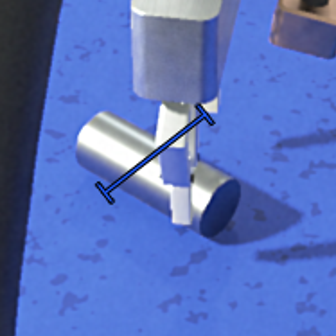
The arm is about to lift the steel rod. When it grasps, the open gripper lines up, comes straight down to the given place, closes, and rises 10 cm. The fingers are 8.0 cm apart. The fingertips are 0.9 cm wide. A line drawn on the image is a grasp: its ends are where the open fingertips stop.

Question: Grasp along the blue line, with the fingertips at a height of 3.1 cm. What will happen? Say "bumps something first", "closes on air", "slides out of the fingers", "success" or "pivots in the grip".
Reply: slides out of the fingers
